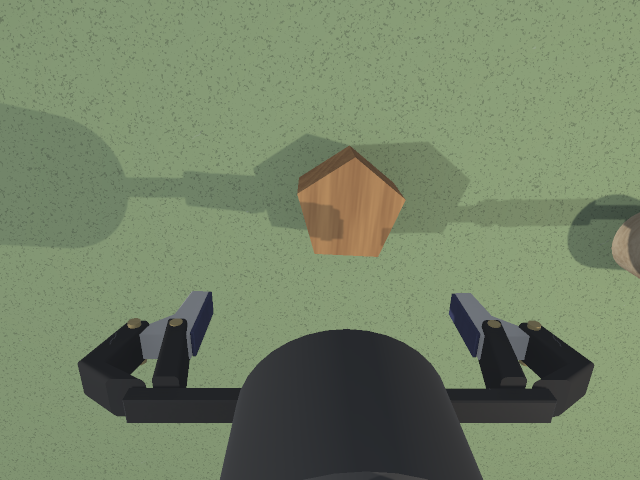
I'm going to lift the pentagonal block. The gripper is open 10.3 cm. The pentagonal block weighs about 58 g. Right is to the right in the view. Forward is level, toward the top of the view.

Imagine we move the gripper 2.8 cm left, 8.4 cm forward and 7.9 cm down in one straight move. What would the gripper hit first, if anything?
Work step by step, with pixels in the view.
Path of the gripper's tip: [332, 302] to [273, 90]
Height above the table: 11.1 cm to 3.1 cm
Nothing is in the way.
Answer: Nothing
